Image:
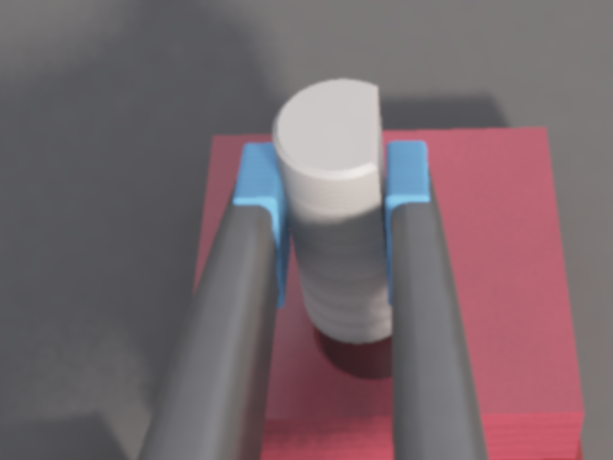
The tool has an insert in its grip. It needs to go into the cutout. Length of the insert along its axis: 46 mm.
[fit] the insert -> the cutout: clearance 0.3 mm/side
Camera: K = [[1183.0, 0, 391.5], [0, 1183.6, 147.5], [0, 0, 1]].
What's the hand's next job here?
Move the insert 2 mm to the right and 6 mm toward the viewer. Then push it straight in.
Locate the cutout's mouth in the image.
(377, 325)
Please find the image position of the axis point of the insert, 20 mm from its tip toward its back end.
(352, 229)
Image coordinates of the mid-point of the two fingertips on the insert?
(337, 195)
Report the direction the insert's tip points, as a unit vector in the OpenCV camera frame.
[0.05, 0.65, 0.76]
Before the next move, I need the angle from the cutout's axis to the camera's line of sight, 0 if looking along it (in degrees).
34 degrees
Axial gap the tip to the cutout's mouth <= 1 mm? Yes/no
yes
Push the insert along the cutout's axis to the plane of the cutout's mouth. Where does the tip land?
(361, 298)
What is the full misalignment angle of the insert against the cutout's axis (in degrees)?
2 degrees
